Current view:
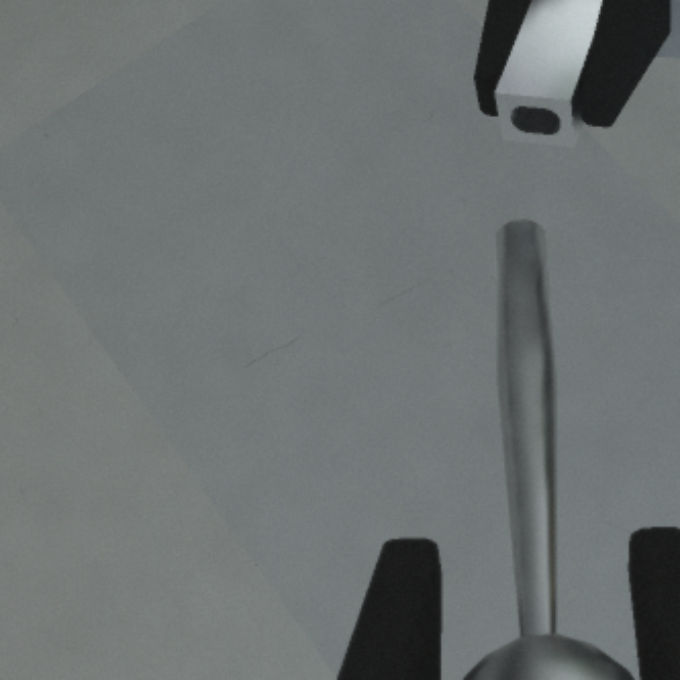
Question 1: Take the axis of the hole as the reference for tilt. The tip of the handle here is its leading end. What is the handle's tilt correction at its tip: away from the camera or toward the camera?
The tip needs 22.9° toward the camera.
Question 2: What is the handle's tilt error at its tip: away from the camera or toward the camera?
The tip is off by 22.9° away from the camera.
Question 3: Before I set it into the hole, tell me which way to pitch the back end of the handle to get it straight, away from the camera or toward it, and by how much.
Away from the camera by 22.9°
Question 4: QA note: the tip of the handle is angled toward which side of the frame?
Left
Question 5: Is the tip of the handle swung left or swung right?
It's swung left.
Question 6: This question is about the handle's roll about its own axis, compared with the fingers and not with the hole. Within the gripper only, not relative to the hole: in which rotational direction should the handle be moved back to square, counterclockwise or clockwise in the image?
Clockwise
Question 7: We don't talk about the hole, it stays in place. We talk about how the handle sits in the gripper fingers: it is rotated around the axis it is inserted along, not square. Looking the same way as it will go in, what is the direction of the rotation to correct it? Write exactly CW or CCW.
CW
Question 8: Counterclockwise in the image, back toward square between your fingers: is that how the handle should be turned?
No
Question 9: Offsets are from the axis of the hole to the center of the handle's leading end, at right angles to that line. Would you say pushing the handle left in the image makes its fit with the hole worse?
No
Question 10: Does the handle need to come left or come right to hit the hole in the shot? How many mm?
Left, 4.3 mm
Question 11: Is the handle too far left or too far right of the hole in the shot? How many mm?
Right, 4.3 mm
